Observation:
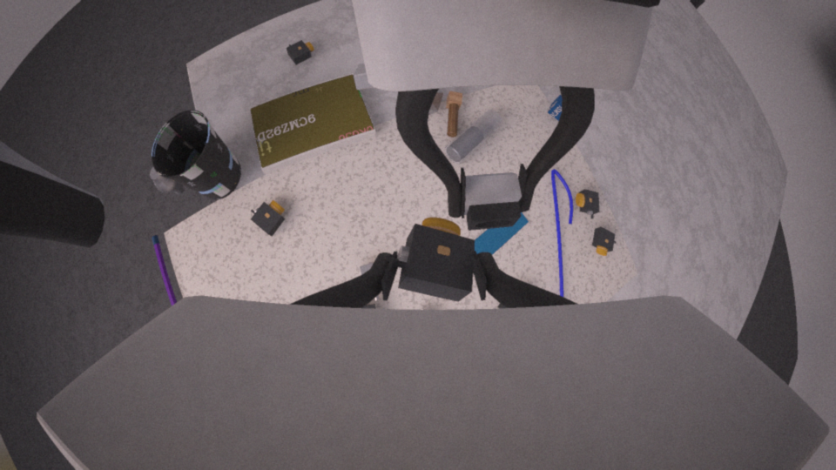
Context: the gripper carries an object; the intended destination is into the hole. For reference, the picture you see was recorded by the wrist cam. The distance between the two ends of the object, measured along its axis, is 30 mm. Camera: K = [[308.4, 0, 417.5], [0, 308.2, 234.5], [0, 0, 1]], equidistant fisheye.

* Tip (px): (441, 224)
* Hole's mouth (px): (493, 224)
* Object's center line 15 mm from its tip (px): (438, 256)
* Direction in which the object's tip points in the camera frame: [0.13, -0.84, 0.52]
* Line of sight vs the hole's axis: 76 degrees
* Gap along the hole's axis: 4.4 mm
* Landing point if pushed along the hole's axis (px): (440, 215)
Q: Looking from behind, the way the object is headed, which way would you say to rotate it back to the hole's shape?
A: Counterclockwise.
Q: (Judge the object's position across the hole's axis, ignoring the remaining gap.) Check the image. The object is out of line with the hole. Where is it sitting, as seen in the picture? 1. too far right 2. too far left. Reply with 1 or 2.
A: 2
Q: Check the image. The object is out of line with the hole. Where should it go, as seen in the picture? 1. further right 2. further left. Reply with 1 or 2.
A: 1
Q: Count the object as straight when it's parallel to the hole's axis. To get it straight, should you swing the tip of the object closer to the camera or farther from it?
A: closer
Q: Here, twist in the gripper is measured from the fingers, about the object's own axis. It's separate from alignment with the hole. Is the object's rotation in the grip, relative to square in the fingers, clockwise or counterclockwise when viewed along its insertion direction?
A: Clockwise
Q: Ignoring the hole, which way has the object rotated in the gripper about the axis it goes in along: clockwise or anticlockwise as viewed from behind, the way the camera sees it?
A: clockwise
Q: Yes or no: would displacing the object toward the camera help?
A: No
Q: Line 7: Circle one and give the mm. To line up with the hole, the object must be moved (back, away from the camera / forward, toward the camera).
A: Back, away from the camera, 26.8 mm
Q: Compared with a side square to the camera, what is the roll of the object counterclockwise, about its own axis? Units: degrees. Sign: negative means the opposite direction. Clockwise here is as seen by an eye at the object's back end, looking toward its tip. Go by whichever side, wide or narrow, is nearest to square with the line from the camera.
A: -17
